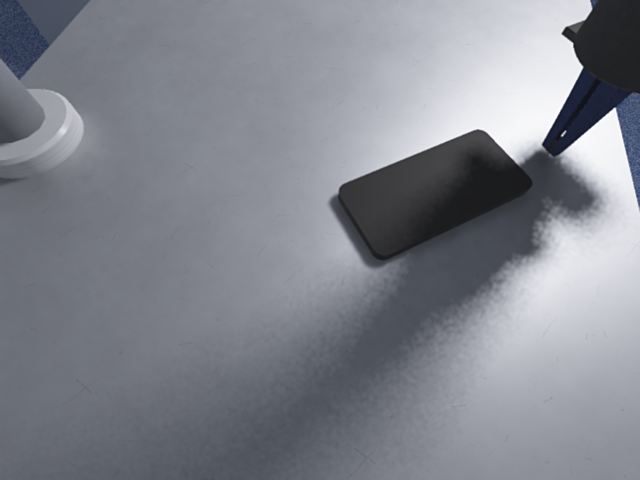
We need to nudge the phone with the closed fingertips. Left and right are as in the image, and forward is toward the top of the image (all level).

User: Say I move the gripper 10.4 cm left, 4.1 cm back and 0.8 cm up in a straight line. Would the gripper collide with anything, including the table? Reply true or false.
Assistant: true
